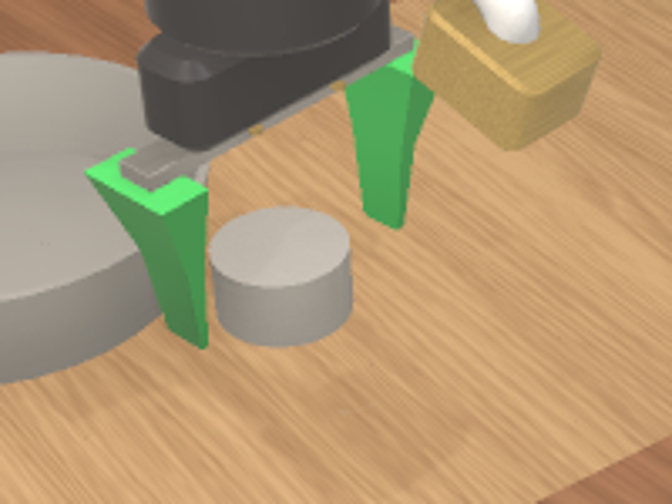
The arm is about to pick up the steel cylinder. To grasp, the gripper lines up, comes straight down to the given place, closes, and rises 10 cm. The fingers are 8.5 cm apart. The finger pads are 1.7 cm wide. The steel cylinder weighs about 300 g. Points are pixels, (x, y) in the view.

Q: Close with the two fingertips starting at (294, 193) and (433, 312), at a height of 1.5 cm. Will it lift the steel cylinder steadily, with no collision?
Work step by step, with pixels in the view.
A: Way in: clear.
The fingers overlap it by 0.9 cm from their tips.
They meet a corner or a slope.
That's too steep for friction to hold.
Answer: No.
